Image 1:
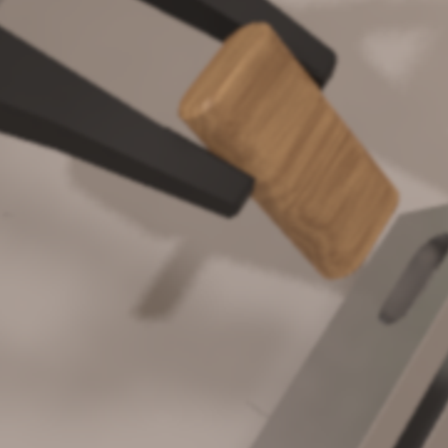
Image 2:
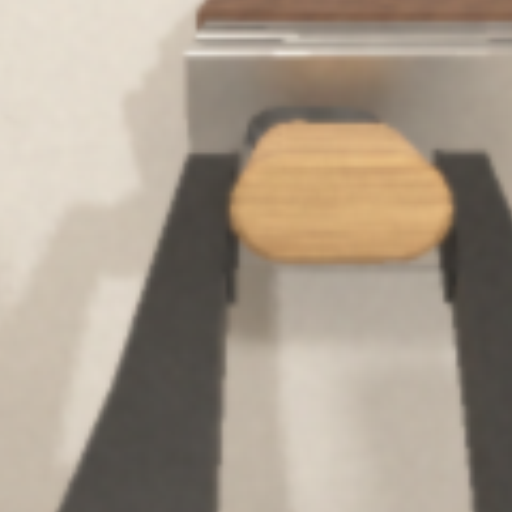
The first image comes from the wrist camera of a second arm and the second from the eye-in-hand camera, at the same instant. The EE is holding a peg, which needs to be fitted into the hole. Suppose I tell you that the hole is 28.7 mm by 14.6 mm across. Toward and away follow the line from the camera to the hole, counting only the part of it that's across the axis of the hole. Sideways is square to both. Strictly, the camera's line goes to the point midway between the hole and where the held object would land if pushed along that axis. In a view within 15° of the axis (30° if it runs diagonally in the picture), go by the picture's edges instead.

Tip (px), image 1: (362, 235)
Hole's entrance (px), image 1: (415, 278)
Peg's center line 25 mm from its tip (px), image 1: (300, 161)
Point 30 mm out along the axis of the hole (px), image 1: (331, 194)
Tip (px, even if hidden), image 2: (331, 160)
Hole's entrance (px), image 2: (315, 142)
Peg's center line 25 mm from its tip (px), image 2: (335, 179)
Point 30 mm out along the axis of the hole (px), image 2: (311, 196)
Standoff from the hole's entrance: 19.2 mm
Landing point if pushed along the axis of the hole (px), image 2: (332, 128)
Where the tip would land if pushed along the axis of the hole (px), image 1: (416, 288)
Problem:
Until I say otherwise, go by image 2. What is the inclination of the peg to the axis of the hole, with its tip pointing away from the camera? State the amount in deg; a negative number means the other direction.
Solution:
12
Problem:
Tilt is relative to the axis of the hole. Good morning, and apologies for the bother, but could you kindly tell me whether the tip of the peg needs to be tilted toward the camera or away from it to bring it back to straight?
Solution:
Toward
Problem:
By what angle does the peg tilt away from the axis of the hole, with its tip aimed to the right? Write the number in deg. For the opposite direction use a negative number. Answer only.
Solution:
-1
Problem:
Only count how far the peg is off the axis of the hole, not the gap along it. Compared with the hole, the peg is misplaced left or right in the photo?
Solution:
Right
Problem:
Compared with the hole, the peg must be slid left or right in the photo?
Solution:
Left
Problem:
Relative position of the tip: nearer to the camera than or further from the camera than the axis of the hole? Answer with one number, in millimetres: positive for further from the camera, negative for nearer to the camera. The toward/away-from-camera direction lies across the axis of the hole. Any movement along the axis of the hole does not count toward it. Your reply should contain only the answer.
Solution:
-2.9
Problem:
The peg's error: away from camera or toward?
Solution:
Toward the camera.
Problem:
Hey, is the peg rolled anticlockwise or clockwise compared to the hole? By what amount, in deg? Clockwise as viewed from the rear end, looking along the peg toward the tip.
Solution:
0 deg
